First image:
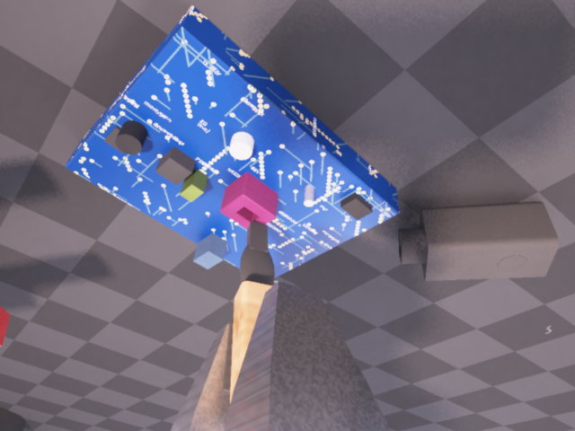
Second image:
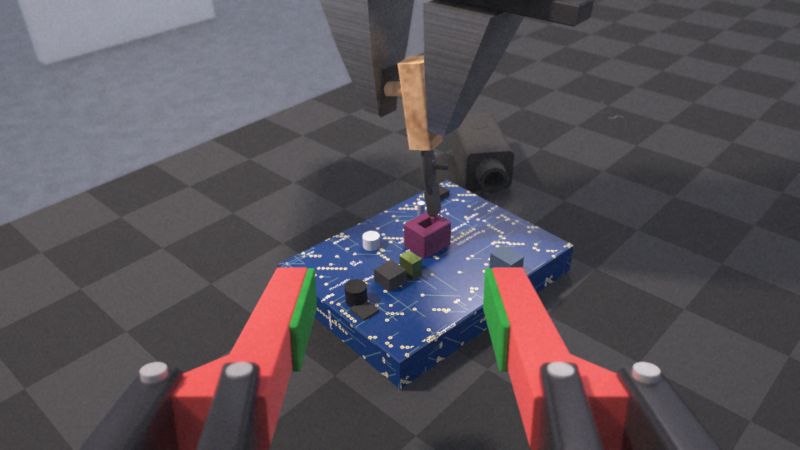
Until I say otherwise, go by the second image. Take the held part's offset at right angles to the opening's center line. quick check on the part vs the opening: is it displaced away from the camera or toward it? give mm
away from the camera, 3.0 mm
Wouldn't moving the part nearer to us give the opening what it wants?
Yes
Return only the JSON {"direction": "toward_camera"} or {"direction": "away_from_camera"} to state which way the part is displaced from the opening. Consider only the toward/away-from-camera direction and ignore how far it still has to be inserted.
{"direction": "away_from_camera"}
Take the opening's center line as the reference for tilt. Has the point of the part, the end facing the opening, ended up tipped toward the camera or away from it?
Toward the camera
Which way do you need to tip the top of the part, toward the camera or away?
toward
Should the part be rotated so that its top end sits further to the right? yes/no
yes
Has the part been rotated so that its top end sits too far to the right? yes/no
no
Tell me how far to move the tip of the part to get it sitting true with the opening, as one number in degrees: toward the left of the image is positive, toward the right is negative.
7°
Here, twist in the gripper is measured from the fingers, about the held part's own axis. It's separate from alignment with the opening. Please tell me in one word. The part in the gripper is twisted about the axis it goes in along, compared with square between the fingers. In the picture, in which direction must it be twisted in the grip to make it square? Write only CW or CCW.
CW
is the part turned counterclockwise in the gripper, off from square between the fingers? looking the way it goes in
yes
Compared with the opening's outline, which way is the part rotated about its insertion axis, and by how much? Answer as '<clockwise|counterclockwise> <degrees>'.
counterclockwise 23
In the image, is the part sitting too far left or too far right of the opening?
Right
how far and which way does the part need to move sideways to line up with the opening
2.7 mm left
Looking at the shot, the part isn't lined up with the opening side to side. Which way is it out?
Right
